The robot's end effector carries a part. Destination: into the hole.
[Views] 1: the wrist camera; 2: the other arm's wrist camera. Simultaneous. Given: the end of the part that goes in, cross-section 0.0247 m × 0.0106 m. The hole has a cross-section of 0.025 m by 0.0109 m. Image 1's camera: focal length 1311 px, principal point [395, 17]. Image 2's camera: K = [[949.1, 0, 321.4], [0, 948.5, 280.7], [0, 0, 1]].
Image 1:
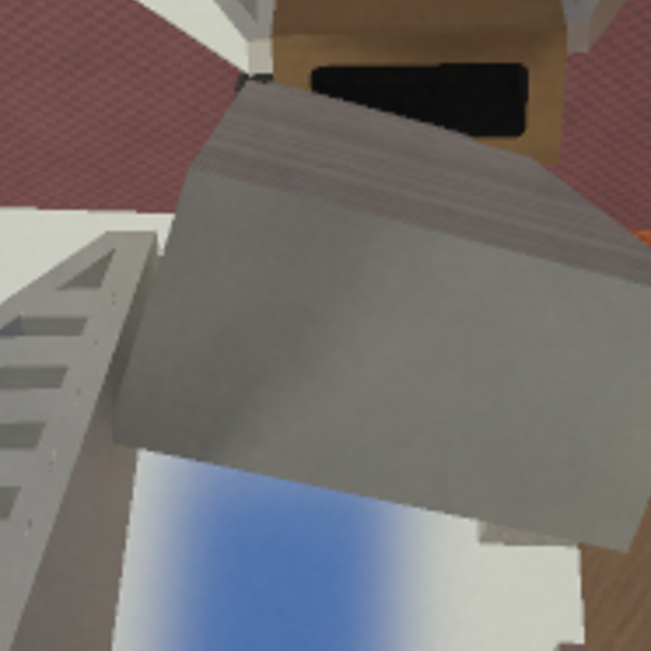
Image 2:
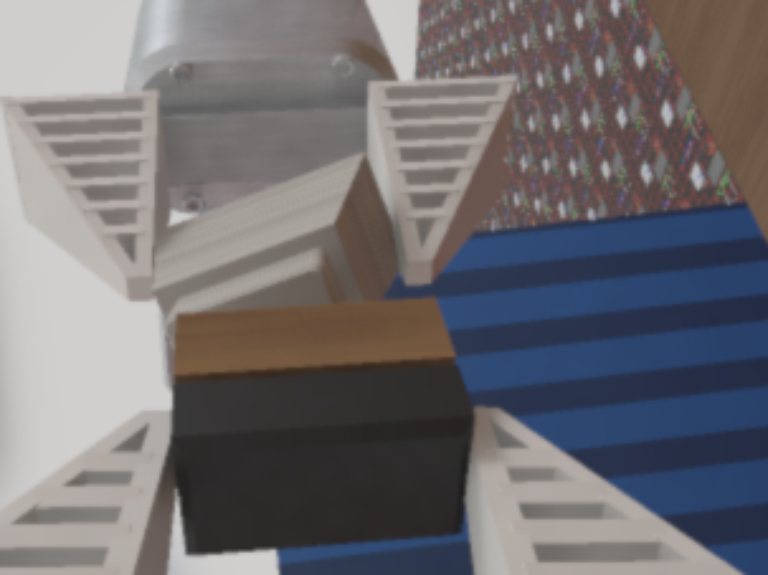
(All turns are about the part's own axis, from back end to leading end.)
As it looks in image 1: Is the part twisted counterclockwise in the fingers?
no
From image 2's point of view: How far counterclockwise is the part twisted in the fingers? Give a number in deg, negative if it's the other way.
19
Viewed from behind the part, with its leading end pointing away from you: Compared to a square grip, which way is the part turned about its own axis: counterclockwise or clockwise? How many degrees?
19° clockwise
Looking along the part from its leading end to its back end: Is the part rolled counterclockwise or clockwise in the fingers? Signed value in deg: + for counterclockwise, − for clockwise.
19
